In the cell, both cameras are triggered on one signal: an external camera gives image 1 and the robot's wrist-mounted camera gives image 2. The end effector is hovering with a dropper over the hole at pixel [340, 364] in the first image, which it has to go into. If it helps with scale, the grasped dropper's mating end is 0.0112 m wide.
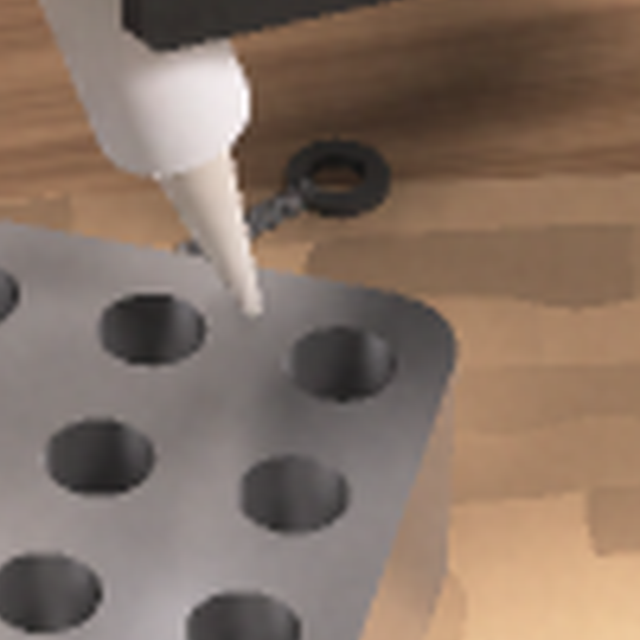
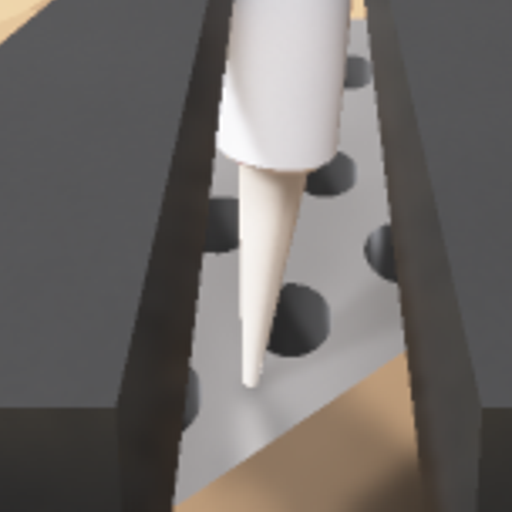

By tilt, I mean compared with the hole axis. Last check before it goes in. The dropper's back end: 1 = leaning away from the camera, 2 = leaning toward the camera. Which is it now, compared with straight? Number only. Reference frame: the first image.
2

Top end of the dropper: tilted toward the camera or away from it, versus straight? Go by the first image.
Toward

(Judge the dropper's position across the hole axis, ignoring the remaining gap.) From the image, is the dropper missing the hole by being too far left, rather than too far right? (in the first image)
Yes

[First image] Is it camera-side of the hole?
No.

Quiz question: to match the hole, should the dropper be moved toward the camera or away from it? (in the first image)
Toward it

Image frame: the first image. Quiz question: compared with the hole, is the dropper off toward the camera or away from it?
Away from it

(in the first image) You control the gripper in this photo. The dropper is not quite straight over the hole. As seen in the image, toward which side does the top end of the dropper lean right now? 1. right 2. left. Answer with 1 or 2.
2
